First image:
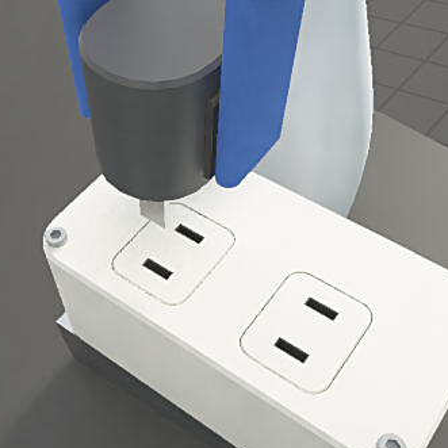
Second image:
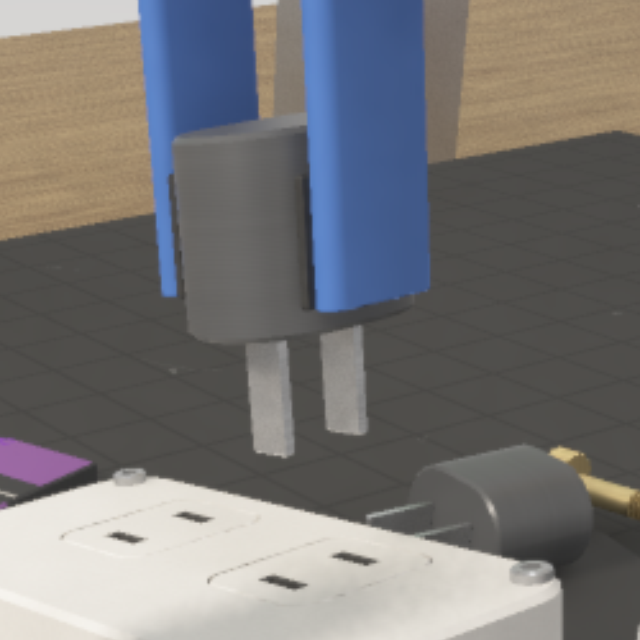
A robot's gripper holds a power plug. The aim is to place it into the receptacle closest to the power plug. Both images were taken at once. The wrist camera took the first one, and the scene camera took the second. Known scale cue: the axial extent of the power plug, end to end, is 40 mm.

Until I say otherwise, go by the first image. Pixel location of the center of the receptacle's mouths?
[173, 251]
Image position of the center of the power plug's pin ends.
[172, 201]
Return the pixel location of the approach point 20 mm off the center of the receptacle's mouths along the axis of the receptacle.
[171, 192]
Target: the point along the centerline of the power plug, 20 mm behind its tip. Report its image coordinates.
[172, 125]
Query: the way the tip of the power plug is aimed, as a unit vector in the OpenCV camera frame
[0.02, 0.48, 0.87]
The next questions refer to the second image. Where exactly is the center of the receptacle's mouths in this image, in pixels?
[319, 570]
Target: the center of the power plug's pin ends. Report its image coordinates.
[311, 443]
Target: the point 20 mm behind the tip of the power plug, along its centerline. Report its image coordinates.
[300, 287]
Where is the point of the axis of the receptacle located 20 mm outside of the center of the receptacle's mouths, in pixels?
[311, 423]
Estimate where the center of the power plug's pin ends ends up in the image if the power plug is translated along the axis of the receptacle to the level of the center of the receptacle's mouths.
[318, 569]
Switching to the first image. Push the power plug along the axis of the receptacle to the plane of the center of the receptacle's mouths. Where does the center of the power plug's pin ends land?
[174, 251]
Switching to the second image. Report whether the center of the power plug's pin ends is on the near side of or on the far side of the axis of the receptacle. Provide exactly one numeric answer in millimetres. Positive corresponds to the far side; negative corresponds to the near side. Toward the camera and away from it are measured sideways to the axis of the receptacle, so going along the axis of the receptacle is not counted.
+0.1
